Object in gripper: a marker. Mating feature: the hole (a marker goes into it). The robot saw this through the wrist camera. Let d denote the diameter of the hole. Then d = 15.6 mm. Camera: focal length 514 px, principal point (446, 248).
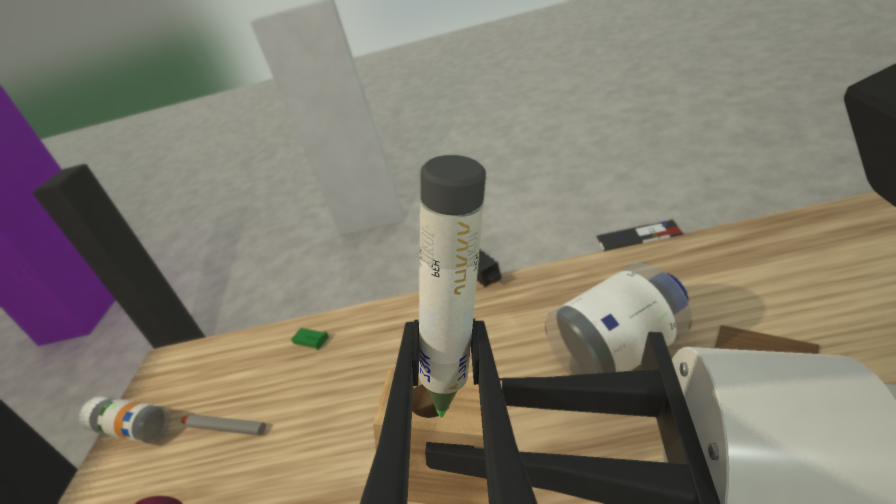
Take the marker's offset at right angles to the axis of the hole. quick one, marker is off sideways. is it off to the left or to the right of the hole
to the right
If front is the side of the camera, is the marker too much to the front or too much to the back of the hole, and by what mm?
Too much to the front, 12.8 mm.
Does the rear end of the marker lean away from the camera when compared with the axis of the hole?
No
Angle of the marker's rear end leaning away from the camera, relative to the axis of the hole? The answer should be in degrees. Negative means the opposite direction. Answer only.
-2
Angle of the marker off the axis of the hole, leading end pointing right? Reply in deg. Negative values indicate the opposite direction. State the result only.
-2
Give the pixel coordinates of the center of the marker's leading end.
(441, 415)
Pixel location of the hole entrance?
(429, 399)
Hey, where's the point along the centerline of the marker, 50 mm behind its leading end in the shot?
(447, 299)
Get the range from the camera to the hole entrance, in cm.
19.1 cm
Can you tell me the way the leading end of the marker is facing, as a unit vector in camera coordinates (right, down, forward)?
[-0.04, 0.82, 0.57]
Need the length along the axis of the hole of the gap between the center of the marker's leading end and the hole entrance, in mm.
7.5 mm
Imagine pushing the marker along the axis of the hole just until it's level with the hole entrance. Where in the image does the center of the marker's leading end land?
(441, 430)
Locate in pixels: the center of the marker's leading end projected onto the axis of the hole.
(429, 385)
